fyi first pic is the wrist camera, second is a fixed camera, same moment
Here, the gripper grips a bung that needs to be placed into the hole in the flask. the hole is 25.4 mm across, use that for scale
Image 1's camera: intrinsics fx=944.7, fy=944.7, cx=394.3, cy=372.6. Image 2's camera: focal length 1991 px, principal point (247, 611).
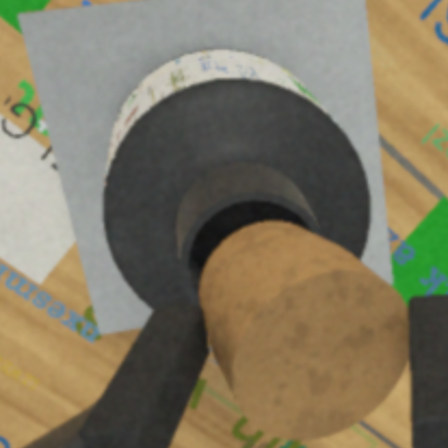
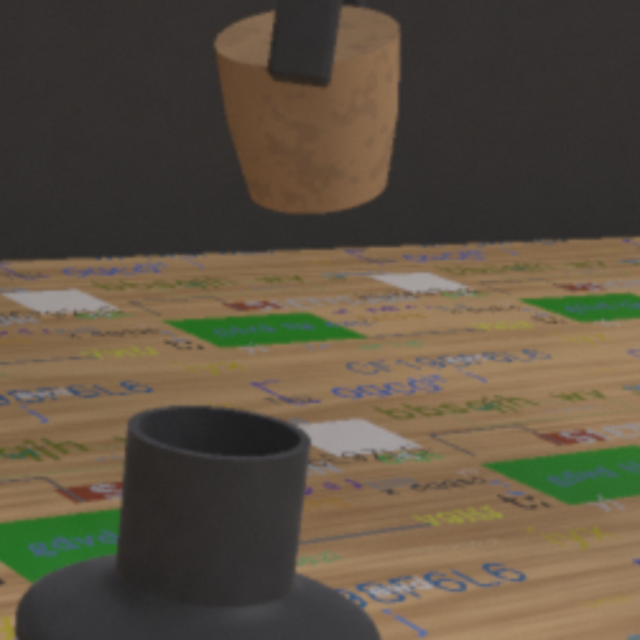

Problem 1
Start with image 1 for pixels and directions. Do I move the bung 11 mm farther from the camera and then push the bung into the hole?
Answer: No. Swing the bung's back end 12° left and 11° closer to the camera, pivoting on its leading end. Then make that move, and slide it straight in.
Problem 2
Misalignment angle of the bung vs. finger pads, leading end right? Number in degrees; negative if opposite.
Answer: -27
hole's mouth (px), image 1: (255, 264)
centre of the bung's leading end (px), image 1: (264, 284)
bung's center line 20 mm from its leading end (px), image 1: (318, 349)
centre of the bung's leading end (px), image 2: (317, 186)
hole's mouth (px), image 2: (219, 431)
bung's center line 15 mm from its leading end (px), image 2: (310, 87)
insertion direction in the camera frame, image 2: [-0.10, 0.93, 0.36]
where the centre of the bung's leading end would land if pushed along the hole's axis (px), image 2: (288, 438)
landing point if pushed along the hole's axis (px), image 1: (242, 211)
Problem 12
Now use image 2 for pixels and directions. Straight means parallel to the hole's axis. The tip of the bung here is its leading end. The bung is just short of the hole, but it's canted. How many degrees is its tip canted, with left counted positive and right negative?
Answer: -10°
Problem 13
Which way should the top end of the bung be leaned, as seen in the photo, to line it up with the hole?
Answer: Right
